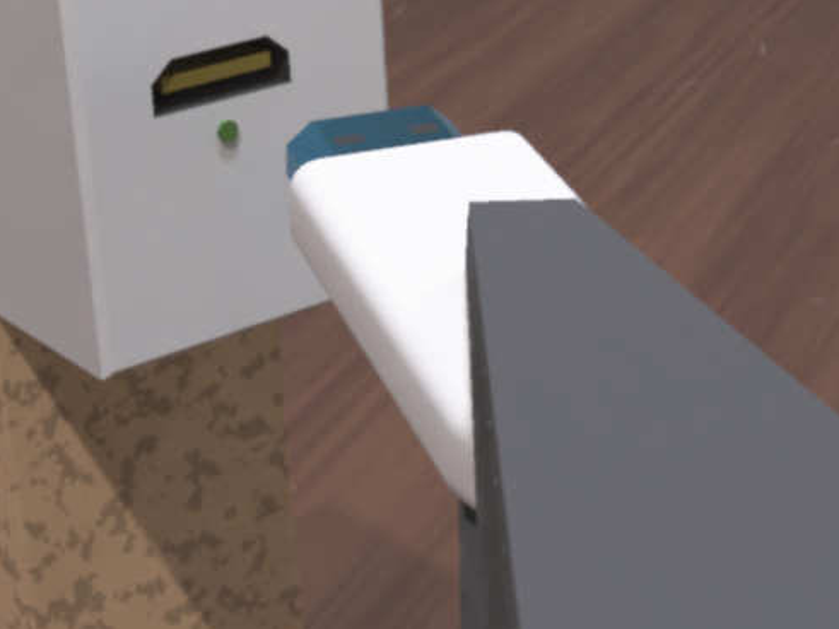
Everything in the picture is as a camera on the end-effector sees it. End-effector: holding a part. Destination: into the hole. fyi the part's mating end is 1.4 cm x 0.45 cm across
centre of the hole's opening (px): (221, 73)
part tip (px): (368, 136)
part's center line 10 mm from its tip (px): (411, 192)
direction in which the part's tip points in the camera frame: [-0.28, -0.46, 0.85]
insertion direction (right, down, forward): [-0.55, -0.23, 0.80]
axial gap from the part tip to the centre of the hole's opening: 17.3 mm
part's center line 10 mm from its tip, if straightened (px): (446, 163)
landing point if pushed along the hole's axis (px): (249, 94)

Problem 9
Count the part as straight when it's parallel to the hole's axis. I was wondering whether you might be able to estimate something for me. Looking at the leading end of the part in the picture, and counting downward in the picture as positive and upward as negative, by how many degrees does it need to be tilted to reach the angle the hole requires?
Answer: +17°

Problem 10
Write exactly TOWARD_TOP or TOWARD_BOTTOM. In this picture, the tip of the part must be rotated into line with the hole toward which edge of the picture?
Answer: TOWARD_BOTTOM

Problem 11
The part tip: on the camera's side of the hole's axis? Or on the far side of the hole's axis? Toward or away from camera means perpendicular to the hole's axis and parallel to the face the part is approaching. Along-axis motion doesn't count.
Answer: far side

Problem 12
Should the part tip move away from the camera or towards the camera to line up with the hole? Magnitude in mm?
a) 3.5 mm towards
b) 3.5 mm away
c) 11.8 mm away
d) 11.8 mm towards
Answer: a

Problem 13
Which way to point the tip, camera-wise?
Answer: Toward the camera.
